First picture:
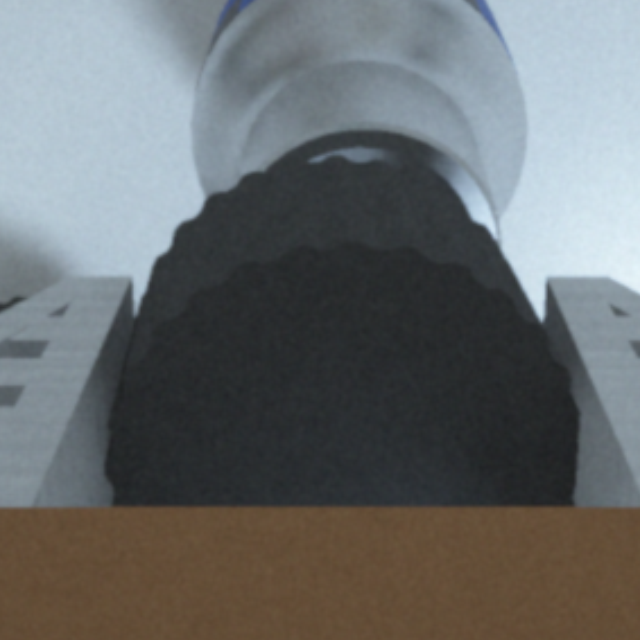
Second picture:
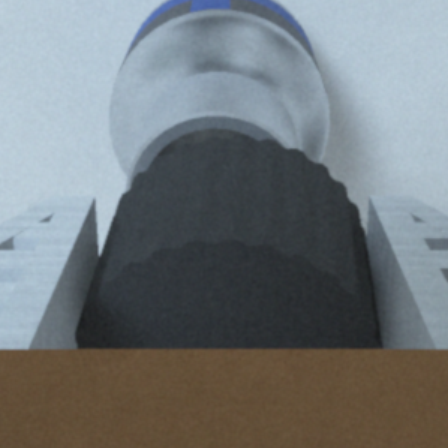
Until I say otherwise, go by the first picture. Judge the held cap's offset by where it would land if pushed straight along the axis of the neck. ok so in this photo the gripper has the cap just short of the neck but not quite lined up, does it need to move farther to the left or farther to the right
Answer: farther to the right

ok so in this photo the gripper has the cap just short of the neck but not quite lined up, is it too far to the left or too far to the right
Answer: too far to the left

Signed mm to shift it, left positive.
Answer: -2.6 mm

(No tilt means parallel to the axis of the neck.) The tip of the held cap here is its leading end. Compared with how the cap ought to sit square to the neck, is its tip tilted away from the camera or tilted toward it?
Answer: Away from the camera

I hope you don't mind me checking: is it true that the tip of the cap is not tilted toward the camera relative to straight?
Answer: Yes

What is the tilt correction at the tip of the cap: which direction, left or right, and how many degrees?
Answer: Right, 3°

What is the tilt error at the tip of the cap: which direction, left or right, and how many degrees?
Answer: Left, 3°

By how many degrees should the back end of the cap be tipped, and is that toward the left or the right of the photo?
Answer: 3°, toward the left.
